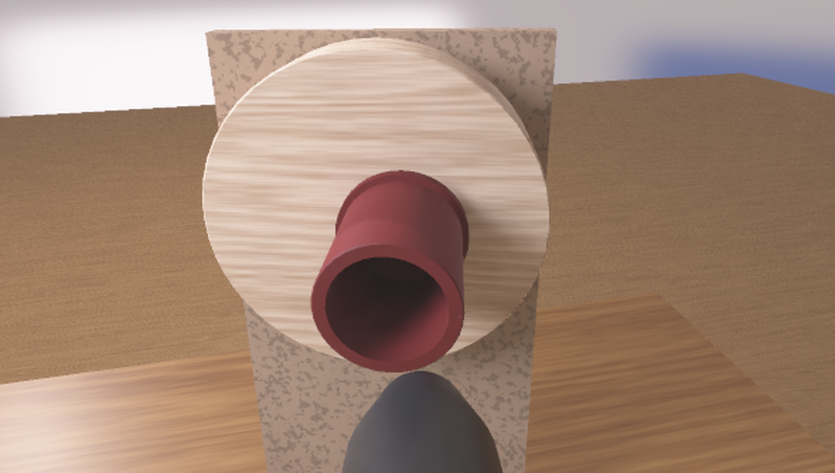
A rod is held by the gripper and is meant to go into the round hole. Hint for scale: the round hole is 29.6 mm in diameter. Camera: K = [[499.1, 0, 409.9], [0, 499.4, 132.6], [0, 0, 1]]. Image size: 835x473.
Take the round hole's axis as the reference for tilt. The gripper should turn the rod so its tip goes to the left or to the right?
So the tip goes to the right.
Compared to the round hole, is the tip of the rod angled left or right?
Left.
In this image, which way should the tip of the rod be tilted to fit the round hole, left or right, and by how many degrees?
Right, 2 degrees
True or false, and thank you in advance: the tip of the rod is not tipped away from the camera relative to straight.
False
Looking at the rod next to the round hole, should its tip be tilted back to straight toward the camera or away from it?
Its tip should be tilted back toward the camera.
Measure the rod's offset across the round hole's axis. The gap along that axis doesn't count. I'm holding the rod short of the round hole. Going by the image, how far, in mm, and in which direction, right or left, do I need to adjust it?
10.8 mm, left
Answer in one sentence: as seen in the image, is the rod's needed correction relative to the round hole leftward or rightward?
Its needed correction is leftward.
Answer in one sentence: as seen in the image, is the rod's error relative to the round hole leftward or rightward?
Its error is rightward.
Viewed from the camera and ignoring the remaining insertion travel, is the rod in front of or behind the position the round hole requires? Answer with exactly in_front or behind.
behind
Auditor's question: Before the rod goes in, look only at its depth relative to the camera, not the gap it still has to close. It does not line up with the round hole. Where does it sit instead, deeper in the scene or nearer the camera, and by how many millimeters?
Deeper in the scene, 12.4 mm
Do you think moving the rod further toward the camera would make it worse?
No
